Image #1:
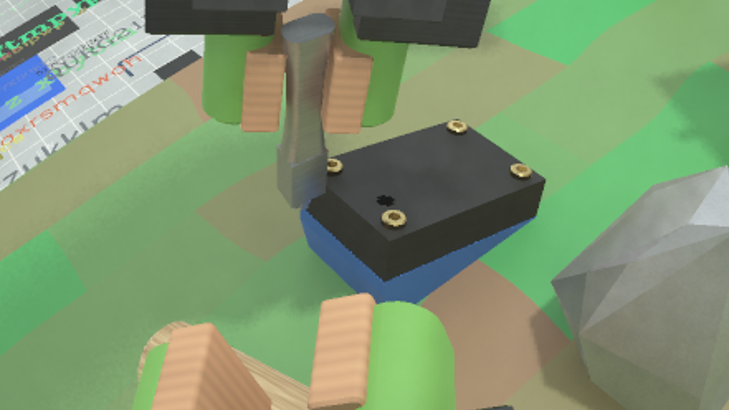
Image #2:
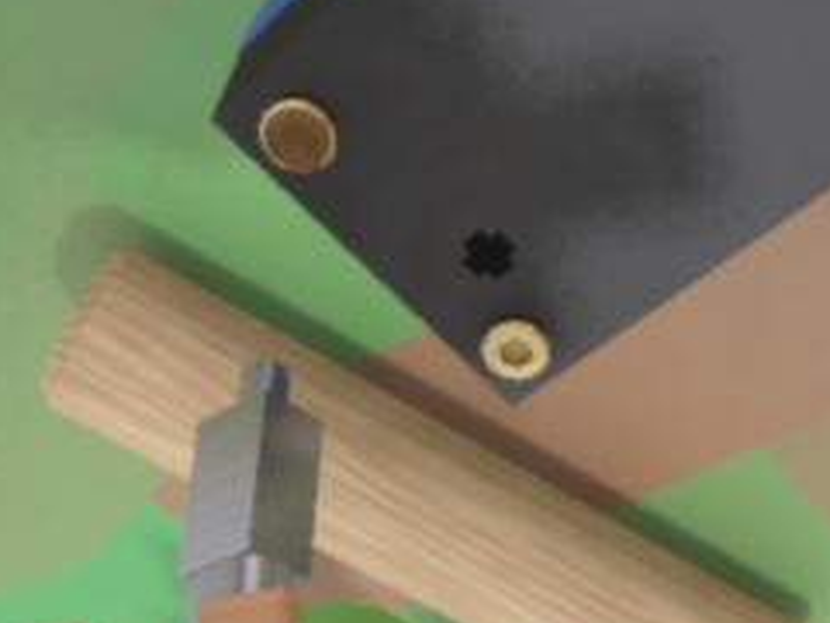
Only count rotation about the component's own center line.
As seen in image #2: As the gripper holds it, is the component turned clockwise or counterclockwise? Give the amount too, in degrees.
26 deg counterclockwise
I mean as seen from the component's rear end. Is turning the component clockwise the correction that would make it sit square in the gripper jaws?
yes
